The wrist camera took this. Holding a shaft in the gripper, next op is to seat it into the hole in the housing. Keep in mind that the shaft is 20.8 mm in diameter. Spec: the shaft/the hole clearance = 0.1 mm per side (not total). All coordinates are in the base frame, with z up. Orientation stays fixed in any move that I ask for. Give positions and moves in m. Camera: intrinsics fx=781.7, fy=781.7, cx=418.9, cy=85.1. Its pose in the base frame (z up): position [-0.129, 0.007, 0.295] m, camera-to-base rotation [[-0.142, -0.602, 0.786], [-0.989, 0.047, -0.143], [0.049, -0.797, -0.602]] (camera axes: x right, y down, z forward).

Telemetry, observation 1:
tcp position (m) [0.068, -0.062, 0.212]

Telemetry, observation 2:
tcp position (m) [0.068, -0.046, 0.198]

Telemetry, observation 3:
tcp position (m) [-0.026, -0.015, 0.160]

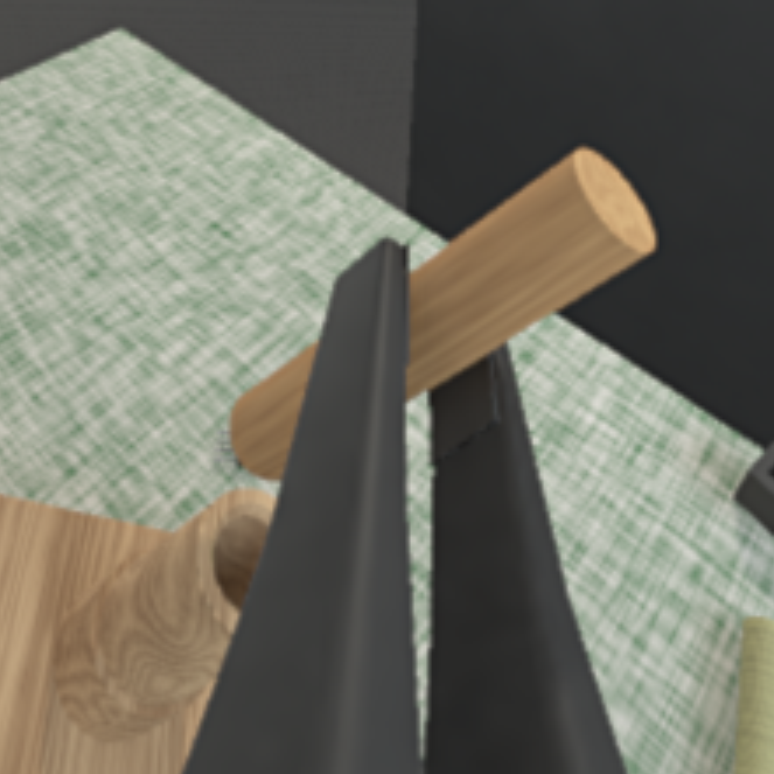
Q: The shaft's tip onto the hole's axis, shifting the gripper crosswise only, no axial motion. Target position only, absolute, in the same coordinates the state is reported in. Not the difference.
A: [-0.043, -0.024, 0.152]
